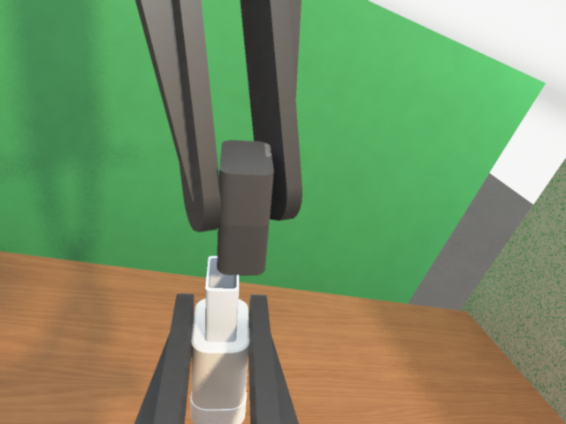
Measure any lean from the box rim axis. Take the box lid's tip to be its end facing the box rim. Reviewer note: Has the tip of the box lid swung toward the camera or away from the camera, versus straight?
The tip has swung 3° away from the camera.

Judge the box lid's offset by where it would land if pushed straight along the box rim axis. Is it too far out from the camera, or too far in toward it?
Too far in toward the camera, 1.5 mm.

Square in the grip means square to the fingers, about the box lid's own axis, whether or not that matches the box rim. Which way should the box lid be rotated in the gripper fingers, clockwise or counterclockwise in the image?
Counterclockwise

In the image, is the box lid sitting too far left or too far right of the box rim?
Right

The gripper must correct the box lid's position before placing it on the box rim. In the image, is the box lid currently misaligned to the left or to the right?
To the right
